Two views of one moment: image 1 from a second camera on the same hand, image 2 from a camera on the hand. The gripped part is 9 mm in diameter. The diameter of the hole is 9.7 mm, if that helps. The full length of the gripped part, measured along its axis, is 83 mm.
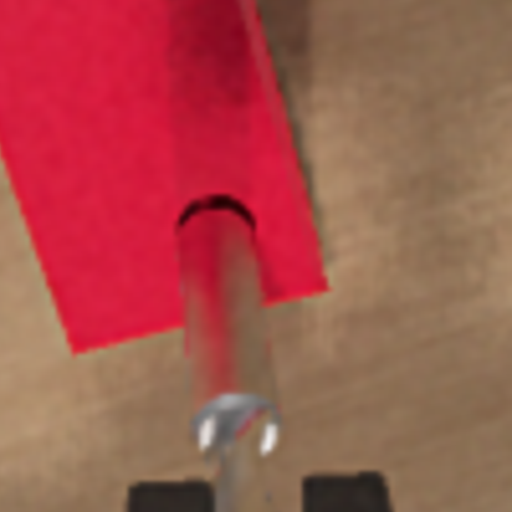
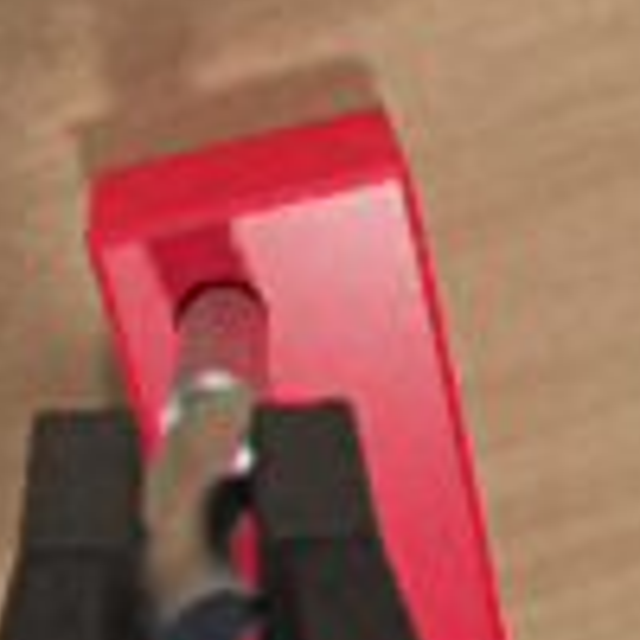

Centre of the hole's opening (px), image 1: [216, 231]
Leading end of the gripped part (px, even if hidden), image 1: [214, 238]
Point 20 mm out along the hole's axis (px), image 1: [219, 300]
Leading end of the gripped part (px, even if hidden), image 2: [224, 330]
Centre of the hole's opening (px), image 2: [221, 322]
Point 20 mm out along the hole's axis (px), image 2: [226, 403]
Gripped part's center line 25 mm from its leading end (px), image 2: [218, 392]
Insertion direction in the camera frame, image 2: [0.03, -0.52, 0.85]
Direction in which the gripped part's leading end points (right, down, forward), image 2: [0.07, -0.38, 0.92]
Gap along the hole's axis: 2 mm
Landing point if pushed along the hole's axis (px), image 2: [224, 322]
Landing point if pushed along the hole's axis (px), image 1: [214, 231]
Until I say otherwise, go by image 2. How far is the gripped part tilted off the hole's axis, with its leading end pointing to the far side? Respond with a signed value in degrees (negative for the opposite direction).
+9
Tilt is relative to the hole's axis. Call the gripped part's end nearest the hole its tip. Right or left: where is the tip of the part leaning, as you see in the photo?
right
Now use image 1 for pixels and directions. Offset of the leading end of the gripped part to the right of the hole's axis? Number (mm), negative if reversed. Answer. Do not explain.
0
